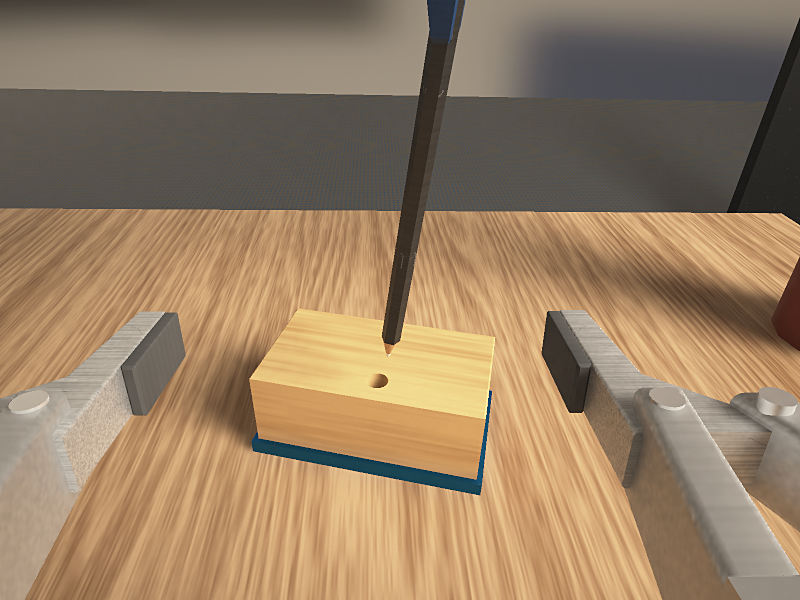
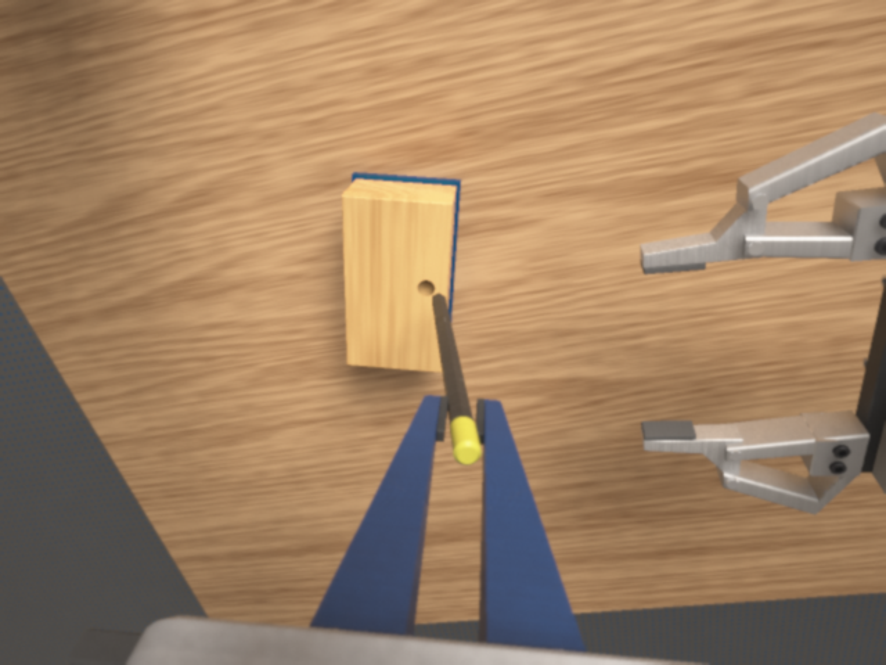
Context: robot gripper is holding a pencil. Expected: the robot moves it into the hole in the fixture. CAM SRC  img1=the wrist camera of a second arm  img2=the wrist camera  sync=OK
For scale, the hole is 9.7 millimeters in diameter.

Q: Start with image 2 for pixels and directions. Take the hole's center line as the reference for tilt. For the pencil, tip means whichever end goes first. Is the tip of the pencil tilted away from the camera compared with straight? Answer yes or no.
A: yes
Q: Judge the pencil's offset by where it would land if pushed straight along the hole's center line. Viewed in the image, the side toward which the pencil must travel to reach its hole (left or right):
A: Left
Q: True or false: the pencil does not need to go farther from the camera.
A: False
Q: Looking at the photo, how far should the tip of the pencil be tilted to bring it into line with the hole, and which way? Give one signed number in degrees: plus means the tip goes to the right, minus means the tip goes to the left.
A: 6°
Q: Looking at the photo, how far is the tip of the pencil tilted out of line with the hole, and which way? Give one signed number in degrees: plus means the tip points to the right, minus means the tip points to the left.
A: -6°
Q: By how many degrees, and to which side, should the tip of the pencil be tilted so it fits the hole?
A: 6° to the right
